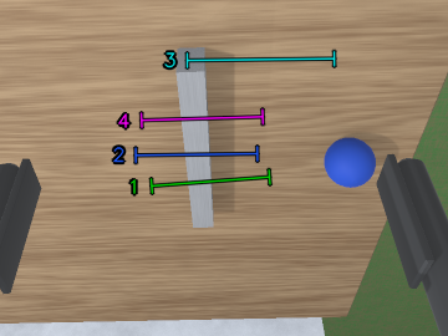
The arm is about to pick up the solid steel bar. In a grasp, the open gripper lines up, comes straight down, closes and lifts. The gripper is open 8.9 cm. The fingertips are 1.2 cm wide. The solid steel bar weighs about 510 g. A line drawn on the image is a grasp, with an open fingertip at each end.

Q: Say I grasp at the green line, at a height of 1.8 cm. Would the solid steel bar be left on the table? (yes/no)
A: no
